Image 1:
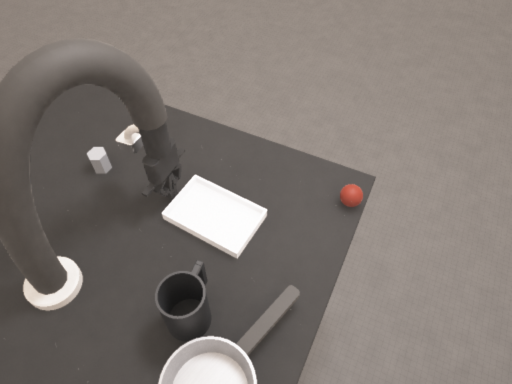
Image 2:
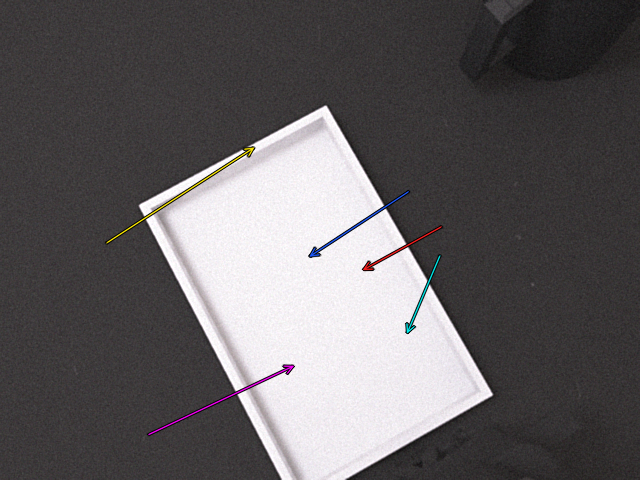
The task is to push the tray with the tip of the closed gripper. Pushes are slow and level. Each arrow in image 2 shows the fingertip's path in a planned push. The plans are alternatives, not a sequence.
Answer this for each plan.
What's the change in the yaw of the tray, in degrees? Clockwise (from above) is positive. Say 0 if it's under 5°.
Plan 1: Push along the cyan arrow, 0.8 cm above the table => 18
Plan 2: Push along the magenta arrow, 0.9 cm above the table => -12
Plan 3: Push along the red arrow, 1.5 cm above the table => 0
